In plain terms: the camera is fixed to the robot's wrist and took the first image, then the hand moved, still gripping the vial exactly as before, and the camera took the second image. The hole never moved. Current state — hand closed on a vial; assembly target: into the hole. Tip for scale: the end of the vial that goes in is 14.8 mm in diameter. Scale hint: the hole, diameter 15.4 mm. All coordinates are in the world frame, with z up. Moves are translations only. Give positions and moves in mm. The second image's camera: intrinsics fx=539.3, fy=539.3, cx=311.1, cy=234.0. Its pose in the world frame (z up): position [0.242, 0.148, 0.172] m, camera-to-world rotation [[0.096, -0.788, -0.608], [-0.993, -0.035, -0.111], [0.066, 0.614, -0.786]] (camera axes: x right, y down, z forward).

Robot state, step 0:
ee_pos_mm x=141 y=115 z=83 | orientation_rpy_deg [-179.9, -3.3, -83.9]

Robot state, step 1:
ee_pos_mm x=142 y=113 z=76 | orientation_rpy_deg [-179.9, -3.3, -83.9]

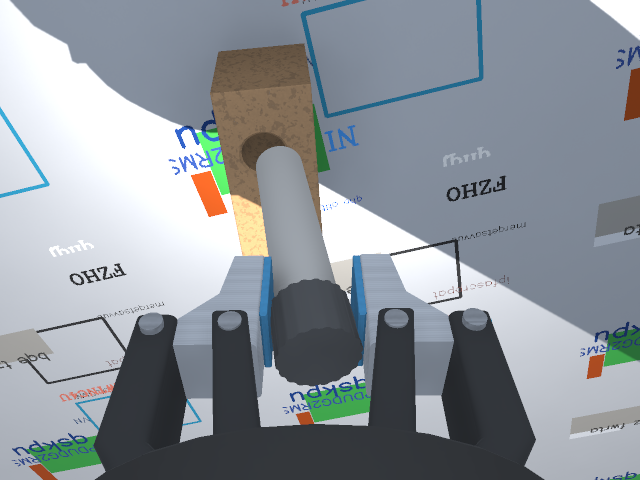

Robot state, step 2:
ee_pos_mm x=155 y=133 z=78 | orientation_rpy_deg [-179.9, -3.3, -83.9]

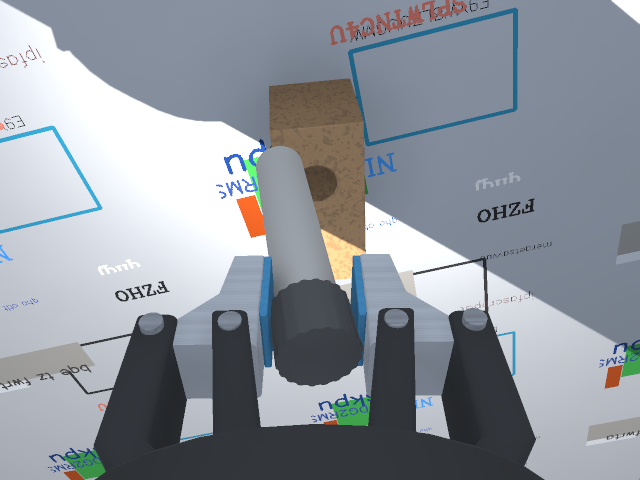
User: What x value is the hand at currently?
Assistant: 155 mm

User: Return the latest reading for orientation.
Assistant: [-179.9, -3.3, -83.9]

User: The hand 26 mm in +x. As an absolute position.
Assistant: x=181 y=133 z=78

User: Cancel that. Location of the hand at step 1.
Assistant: x=142 y=113 z=76
